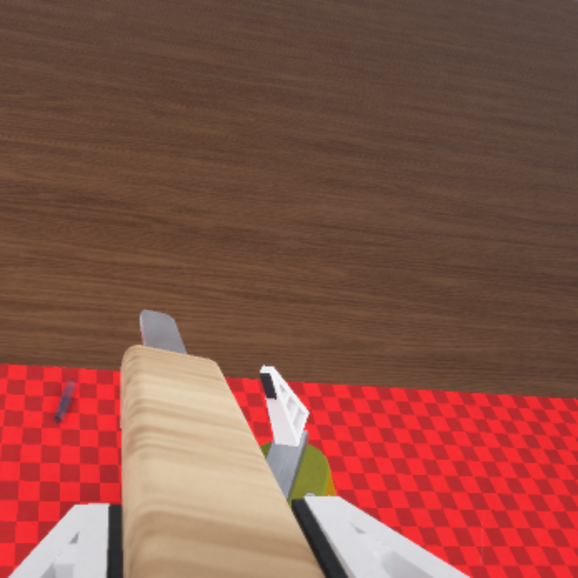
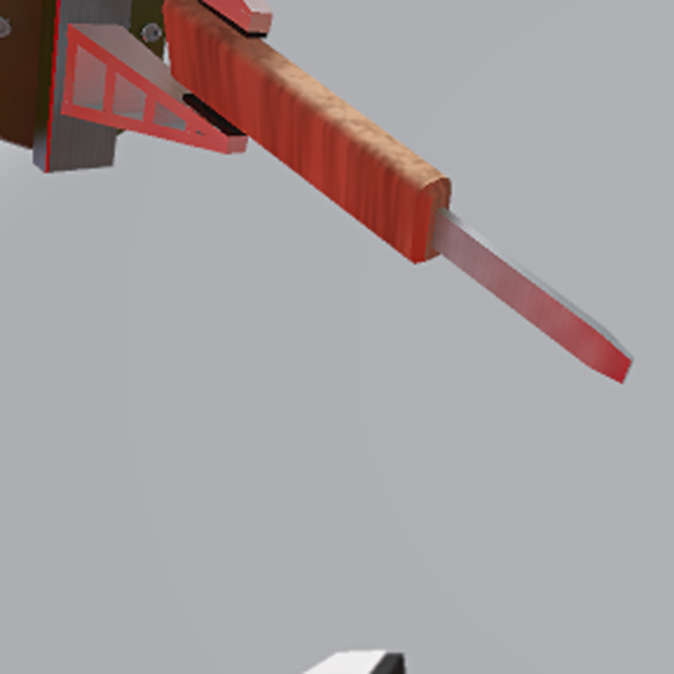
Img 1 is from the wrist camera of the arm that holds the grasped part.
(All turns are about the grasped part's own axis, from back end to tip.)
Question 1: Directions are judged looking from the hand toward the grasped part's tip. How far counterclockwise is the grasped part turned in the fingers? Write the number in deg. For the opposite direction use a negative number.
-14
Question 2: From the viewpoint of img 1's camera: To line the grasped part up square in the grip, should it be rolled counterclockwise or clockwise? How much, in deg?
14° counterclockwise
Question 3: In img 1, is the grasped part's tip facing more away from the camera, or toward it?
Away
